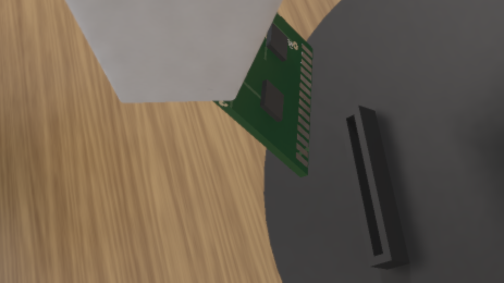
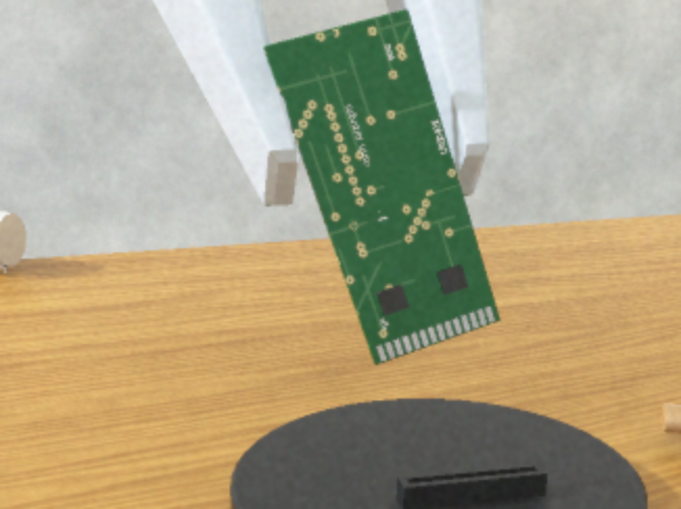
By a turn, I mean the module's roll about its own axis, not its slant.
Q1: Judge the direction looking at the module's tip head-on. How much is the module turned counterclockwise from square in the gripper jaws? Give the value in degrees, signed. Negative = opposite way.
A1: 1
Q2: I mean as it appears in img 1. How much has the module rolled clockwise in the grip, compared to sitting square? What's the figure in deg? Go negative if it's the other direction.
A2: 1
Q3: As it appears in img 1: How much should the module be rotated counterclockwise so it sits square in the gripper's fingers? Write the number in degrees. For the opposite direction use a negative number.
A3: 1
